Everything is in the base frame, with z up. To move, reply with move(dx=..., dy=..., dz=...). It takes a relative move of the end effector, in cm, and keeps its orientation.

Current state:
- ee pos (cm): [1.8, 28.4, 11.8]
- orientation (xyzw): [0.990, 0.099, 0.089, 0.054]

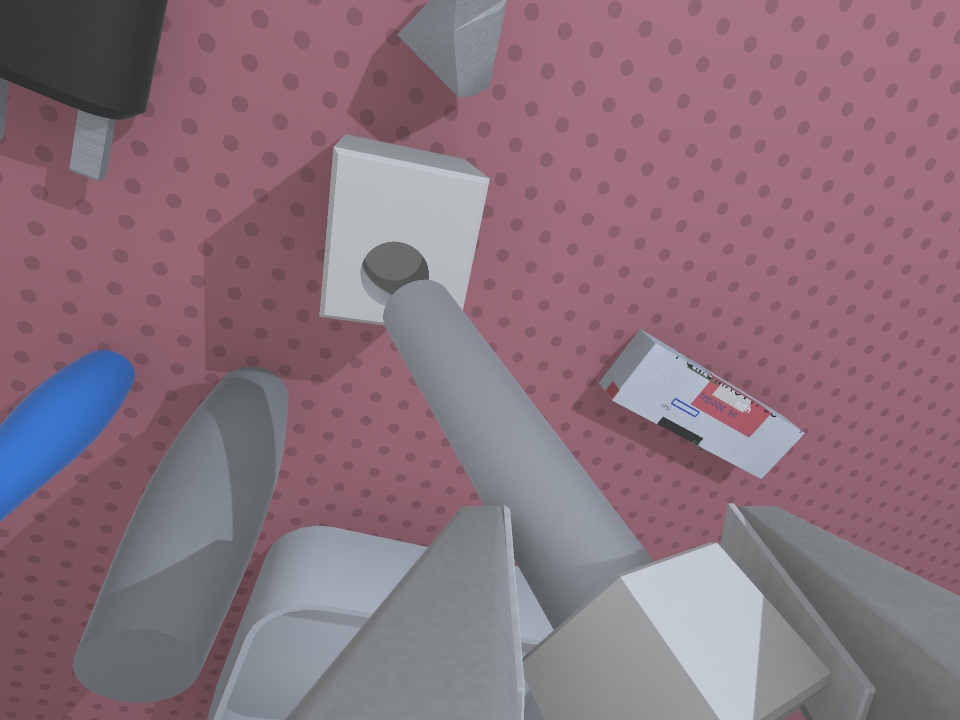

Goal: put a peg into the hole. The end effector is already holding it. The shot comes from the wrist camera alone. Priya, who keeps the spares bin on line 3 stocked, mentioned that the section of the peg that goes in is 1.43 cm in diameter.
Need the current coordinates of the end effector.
[1.8, 28.4, 11.8]
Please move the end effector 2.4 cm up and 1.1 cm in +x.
move(dx=1.1, dy=0.0, dz=2.4)
